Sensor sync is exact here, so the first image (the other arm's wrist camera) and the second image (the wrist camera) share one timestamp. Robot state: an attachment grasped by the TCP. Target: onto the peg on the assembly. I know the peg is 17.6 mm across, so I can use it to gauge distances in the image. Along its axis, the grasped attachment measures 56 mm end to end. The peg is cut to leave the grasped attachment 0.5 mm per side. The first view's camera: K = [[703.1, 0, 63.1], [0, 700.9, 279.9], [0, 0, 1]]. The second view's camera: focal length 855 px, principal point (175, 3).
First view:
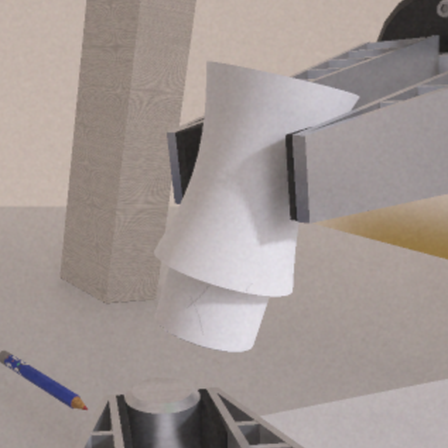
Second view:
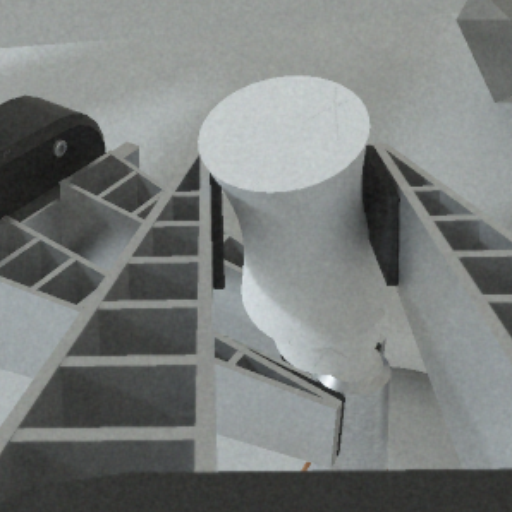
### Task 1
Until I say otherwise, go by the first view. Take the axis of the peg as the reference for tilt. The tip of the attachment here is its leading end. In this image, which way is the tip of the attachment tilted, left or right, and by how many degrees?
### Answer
Left, 18 degrees
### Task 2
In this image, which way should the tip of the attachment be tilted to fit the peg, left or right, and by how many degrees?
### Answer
Right, 18 degrees
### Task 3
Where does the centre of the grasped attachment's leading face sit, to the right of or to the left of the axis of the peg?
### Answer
right
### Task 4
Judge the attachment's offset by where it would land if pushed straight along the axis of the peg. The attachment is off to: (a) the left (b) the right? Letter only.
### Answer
b
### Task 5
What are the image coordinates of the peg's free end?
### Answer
(161, 389)
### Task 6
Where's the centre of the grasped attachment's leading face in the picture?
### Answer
(203, 330)
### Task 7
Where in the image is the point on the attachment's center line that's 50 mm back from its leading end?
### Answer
(271, 110)
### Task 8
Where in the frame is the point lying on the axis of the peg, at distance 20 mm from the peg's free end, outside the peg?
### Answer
(157, 309)
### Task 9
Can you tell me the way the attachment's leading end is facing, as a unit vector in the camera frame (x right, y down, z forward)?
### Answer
[-0.22, 0.93, 0.29]
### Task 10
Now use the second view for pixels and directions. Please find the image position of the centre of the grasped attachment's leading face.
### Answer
(326, 327)
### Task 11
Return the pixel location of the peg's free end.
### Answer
(350, 360)
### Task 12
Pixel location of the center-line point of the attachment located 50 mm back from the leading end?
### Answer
(288, 155)
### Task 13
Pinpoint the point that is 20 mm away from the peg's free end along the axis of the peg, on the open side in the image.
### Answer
(352, 285)
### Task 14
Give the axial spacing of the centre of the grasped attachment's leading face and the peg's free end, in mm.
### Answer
14.7 mm
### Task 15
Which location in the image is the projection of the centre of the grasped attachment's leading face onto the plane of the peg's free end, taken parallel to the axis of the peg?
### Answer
(325, 384)
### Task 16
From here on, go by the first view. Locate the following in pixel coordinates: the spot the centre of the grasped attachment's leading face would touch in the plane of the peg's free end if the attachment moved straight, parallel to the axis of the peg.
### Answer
(205, 389)
